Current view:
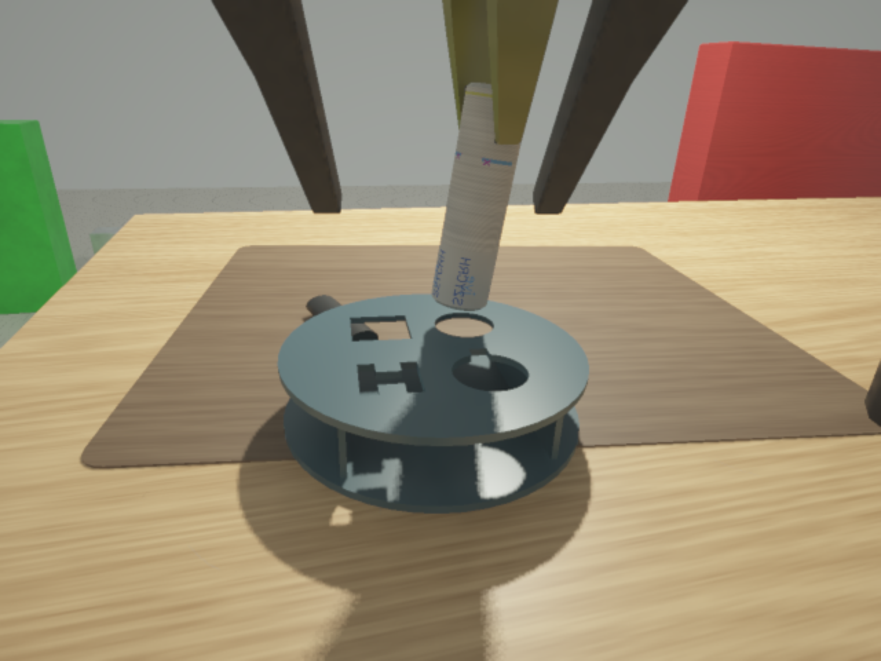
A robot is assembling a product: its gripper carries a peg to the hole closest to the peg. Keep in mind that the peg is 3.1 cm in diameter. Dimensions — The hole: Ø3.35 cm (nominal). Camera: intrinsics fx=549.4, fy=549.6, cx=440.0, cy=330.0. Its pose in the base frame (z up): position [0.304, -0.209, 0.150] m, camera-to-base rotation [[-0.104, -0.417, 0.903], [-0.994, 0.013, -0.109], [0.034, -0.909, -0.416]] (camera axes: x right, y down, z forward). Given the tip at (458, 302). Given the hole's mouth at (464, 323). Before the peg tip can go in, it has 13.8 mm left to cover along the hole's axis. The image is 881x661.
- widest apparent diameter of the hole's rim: 59 px
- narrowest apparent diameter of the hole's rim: 24 px
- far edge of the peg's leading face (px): (458, 294)
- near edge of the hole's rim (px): (463, 336)
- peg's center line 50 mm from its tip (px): (475, 210)
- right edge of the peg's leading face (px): (482, 306)
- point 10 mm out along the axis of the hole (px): (465, 307)
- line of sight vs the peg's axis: 72 degrees
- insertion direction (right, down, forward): [-0.03, 0.91, 0.42]
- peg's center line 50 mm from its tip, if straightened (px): (463, 210)
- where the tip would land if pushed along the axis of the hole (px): (457, 325)
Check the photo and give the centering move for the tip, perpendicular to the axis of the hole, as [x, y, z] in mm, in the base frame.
[1.5, -4.2, 0.0]
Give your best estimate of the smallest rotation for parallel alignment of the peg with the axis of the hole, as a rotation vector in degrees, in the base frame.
[-8, -2, 0]
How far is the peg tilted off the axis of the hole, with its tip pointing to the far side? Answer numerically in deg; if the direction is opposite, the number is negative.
-3
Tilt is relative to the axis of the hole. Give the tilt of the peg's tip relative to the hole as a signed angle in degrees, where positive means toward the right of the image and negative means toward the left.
-8°
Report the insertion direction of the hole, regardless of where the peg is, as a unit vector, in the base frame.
[0.00, 0.00, -1.00]
